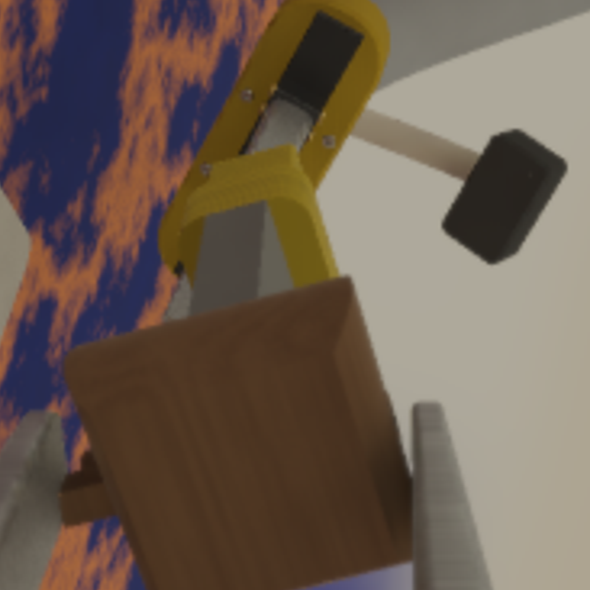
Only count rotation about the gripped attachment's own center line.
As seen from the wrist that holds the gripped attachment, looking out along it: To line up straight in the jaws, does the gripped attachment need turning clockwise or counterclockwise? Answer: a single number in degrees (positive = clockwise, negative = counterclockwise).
13
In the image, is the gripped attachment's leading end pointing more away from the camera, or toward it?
away
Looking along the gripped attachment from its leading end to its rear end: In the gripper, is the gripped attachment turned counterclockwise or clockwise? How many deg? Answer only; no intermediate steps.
clockwise, 13 degrees
